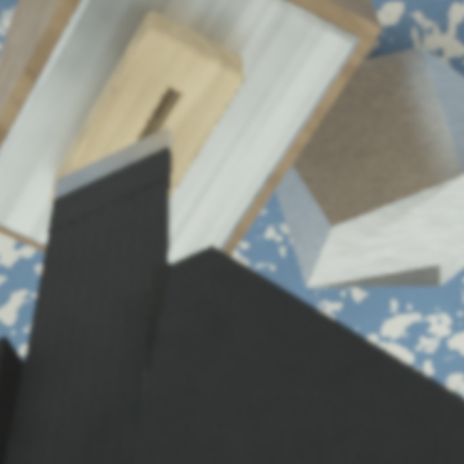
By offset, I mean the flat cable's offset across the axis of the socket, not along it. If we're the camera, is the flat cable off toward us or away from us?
toward us
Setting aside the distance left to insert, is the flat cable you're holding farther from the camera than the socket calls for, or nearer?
Nearer
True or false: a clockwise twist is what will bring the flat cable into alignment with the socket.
False
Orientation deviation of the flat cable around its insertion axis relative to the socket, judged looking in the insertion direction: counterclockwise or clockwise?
clockwise
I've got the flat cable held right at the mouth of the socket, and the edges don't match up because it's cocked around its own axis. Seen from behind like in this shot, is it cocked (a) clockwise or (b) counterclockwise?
a
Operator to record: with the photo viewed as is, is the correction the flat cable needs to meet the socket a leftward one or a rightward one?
Rightward
